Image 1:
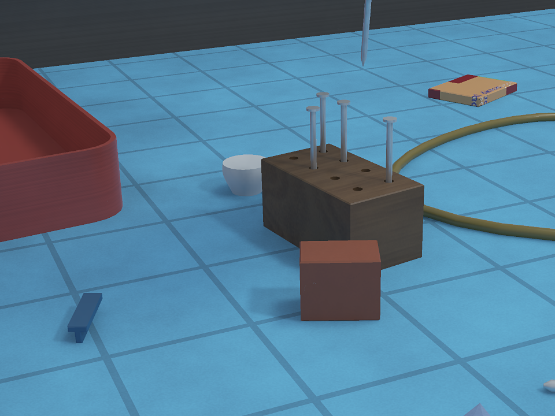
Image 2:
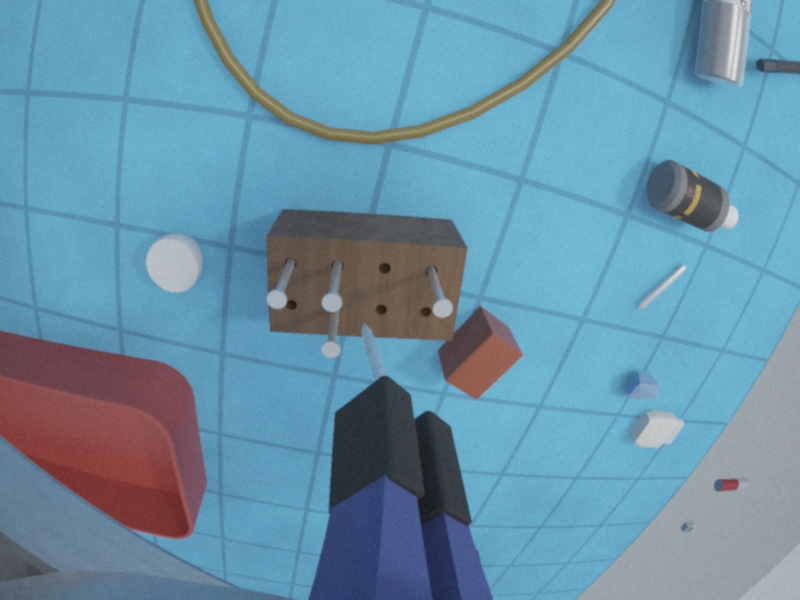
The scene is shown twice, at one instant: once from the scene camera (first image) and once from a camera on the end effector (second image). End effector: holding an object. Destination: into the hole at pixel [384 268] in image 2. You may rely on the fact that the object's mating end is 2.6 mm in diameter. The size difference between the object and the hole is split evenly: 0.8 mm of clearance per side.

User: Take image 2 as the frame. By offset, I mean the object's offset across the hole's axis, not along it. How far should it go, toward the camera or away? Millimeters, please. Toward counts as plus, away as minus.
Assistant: -4 mm

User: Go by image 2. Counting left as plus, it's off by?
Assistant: 7 mm

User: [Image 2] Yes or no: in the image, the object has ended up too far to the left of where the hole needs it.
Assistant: Yes

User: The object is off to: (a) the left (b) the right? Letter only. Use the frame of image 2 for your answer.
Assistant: a

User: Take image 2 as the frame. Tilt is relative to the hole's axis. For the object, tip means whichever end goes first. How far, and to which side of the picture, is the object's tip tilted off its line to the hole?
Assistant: 9° to the left

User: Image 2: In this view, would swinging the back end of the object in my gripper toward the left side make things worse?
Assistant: No

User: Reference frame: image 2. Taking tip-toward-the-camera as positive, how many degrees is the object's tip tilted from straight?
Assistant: 3 degrees

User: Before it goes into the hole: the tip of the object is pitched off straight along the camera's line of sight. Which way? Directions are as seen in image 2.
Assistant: Toward the lens
